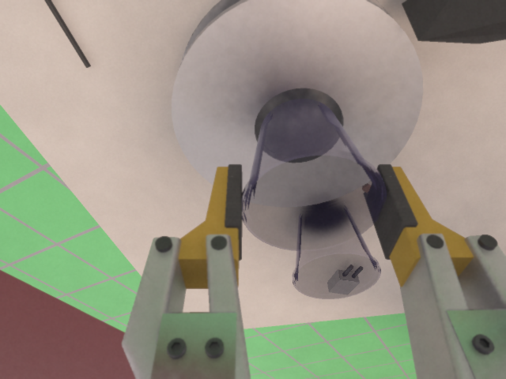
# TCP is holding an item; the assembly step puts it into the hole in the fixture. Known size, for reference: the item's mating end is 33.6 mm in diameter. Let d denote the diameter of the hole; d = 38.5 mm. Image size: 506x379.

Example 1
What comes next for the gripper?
It's lined up and straight, so slide it straight in.
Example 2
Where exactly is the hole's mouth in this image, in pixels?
[298, 128]
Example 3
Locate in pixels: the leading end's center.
[298, 133]
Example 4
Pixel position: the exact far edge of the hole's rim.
[304, 161]
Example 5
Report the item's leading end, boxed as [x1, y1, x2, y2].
[260, 98, 337, 162]
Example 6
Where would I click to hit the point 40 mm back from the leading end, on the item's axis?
[310, 200]
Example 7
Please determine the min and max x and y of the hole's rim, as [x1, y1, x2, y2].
[254, 88, 343, 162]
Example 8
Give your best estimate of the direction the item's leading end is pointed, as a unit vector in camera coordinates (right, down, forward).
[-0.02, -0.70, 0.71]
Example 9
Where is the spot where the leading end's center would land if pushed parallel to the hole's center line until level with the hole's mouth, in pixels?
[298, 131]
